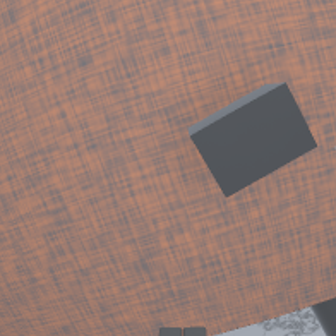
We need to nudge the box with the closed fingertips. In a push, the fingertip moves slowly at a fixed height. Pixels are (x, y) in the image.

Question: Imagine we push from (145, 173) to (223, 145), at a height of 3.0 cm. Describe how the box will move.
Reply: It slides along with almost no turn.
